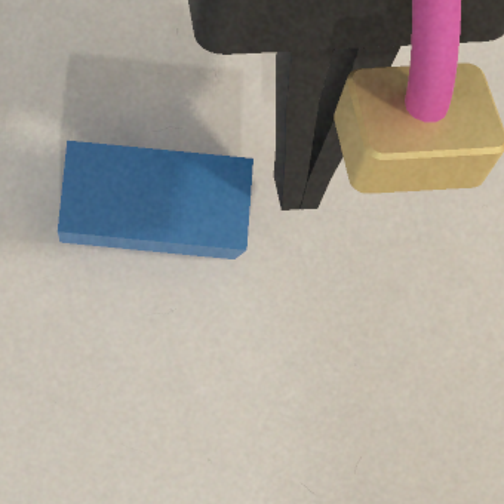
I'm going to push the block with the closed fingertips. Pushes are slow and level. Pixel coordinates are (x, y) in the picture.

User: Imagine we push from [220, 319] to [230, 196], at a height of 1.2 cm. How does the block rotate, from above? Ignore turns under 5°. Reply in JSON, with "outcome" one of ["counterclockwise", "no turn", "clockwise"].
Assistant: {"outcome": "counterclockwise"}

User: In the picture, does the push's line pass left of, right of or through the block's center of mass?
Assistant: Right of it

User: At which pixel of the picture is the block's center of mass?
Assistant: [153, 201]

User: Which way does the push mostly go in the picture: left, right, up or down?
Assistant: up
